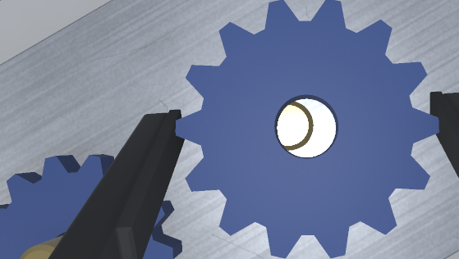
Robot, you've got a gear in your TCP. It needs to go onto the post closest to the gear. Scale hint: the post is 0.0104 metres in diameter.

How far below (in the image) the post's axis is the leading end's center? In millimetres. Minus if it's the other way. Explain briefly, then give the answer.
Leading end at (306, 128), post at (288, 125)
Gap along the axis ≈ 6.4 mm
Pushed straight on, it lands at (306, 128)
Its miss has a component of 3.5 px toward the bottom of the picture
Scale that way ≈ 4.85 px/mm
Offset = 3.5 / 4.85 = 0.7 mm
Answer: 0.7
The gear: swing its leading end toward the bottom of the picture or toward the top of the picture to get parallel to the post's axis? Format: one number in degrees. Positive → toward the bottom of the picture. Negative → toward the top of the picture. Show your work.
Leading end at (306, 128)
10 mm back along its center line: (306, 126)
If it were straight, that would be at (306, 126)
The difference has a component of 0.0 px toward the top of the picture
At about 5.51 px/mm, that's 0.0 / 5.51 = 0.0 mm
Its rear end leans asin(0.0 / 10) = 0° that way
Answer: 0
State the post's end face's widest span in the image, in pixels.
40
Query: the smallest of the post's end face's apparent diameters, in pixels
40
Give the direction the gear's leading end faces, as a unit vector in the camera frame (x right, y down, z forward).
[0.03, 0.09, 1.00]
